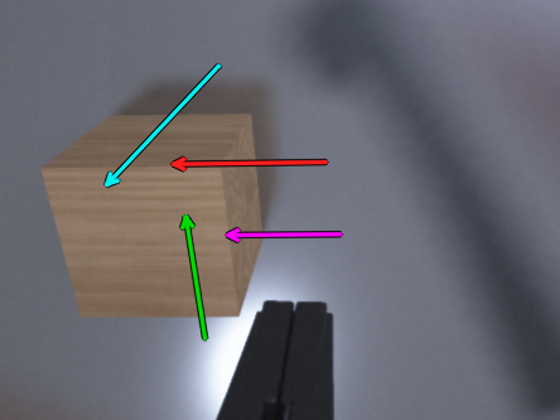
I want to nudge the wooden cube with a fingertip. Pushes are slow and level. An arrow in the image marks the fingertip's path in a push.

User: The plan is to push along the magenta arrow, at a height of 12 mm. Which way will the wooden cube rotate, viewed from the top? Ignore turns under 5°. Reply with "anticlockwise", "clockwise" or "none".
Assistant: clockwise
